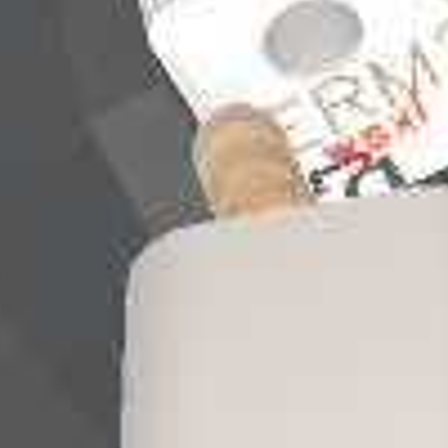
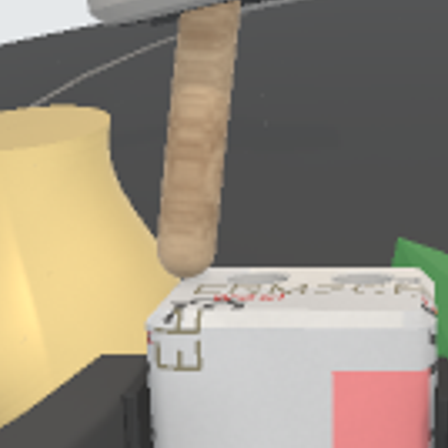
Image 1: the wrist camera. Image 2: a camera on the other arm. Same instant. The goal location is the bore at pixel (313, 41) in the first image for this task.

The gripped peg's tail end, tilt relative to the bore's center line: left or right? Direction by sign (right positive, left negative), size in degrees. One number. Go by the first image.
4
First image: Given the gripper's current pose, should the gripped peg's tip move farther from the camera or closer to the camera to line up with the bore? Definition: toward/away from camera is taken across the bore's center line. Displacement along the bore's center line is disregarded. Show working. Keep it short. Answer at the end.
The first image: tip at [231, 128], bore at [313, 41]
The second image: tip at [183, 277], bore at [257, 277]
Let g be the gap along the axis, d the offset away from the first image's camera, and s the offset to the right in the first image
s ≈ -7.6 mm
In the first image it looks 4.0 mm out along the axis: 0.64 g + 0.77 d + 0.02 s = 4.0
In the second image it looks 0.2 mm out along the axis: 0.98 g - 0.2 d - 0.07 s = 0.2
Solving: g = 0.7 mm, d = 4.9 mm
So: closer
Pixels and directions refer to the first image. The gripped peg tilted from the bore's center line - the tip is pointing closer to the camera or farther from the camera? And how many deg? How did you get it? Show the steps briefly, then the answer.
If it were straight, the gripped peg would be seen about 41° from end-on
It's seen about 33° from end-on
Its tail end leans 41 - 33 = 8° closer to the camera, so its tip points farther from the camera
So: farther, 8°
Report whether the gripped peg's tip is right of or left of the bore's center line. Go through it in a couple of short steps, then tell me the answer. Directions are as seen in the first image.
Tip at [231, 128], bore at [313, 41]
Gap along the axis ≈ 0.7 mm
Pushed straight in, it lands at [229, 122]
Its miss has a component of 104.3 px left
Scale that way ≈ 13.71 px/mm
Offset = 104.3 / 13.71 = 7.6 mm
So: left
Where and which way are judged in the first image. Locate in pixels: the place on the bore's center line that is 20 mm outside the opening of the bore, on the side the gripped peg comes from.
[377, 227]
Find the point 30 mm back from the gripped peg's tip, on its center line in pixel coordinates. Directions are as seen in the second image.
[208, 26]
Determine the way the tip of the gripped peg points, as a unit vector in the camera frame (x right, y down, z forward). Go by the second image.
[-0.11, 0.97, 0.20]
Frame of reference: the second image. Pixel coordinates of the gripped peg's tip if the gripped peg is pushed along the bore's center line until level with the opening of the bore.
[183, 283]
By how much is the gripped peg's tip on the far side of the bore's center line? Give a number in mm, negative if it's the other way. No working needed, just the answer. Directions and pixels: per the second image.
-1.8
